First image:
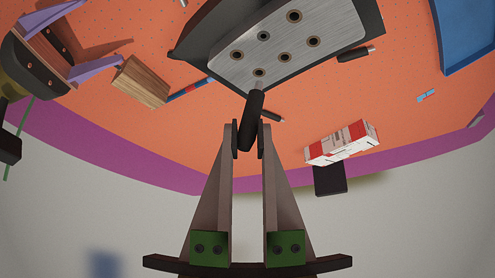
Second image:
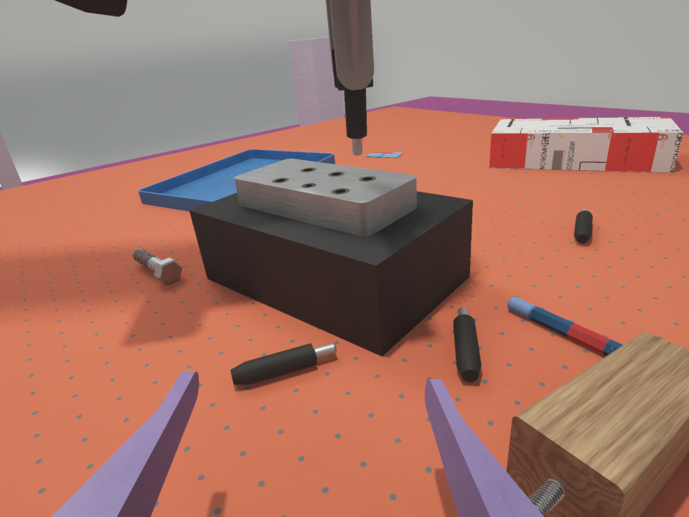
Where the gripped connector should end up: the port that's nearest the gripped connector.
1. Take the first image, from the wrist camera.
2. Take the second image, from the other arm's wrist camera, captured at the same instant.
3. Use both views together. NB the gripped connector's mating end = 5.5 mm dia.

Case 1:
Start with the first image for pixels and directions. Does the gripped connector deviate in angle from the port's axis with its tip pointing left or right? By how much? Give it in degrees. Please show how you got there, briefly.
Tip at (259, 82)
30 mm back along its center line: (250, 119)
If it were straight, that would be at (261, 119)
The difference has a component of 10.8 px left
At about 1.71 px/mm, that's 10.8 / 1.71 = 6.3 mm
Its back end leans asin(6.3 / 30) = 12° that way, so its tip points right
Answer: right, 12°

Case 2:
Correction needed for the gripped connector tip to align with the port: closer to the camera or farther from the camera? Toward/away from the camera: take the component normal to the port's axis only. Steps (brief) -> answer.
The first image: tip at (259, 82), port at (259, 72)
The second image: tip at (357, 154), port at (367, 178)
Let g be the gap along the axis, d the offset away from the first image's camera, and s the offset to the right in the first image
s ≈ 0.1 mm
In the first image it looks 6.5 mm out along the axis: 0.69 g + 0.72 d = 6.5
In the second image it looks -4.4 mm across the axis (right is positive): 0.97 d - 0.23 s = -4.4
Solving: g = 14.1 mm, d = -4.5 mm
Answer: farther
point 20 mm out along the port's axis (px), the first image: (260, 93)
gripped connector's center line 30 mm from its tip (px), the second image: (355, 97)
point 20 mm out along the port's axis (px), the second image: (365, 142)
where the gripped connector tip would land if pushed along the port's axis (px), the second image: (359, 180)
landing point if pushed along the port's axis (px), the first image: (258, 68)

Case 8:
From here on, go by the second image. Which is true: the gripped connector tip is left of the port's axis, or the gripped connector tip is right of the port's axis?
left

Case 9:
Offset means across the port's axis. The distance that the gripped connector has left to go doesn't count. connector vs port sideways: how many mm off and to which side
4.4 mm, left
